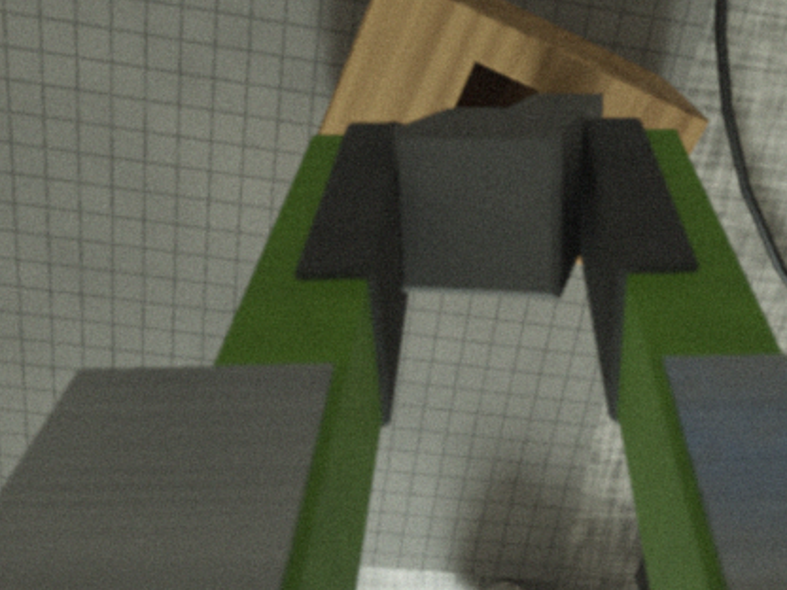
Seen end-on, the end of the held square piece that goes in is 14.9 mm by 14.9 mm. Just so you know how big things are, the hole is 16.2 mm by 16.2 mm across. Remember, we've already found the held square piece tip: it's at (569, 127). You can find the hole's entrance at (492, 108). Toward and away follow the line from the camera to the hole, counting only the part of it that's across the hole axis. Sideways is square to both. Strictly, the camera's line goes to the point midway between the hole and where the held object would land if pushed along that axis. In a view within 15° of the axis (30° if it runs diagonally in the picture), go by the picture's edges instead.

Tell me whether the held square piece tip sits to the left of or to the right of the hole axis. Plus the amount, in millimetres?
right, 14 mm

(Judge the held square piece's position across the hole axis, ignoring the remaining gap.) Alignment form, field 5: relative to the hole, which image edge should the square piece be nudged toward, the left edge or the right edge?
Left edge

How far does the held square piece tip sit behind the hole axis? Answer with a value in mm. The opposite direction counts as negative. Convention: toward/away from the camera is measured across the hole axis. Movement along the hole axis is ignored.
10

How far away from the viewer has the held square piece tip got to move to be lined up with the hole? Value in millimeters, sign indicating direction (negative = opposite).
-10

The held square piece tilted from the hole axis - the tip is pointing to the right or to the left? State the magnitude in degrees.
right, 11°

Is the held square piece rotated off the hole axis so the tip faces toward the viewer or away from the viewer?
away

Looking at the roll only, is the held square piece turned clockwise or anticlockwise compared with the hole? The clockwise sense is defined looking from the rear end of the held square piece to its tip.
anticlockwise

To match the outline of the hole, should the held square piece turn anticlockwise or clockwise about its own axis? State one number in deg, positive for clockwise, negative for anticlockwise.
27

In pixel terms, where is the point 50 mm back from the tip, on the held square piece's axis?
(534, 160)

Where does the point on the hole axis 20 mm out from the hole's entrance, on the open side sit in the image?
(498, 133)

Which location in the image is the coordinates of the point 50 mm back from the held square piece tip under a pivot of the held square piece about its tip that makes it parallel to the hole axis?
(609, 205)

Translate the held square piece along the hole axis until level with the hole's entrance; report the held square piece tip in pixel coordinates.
(567, 123)
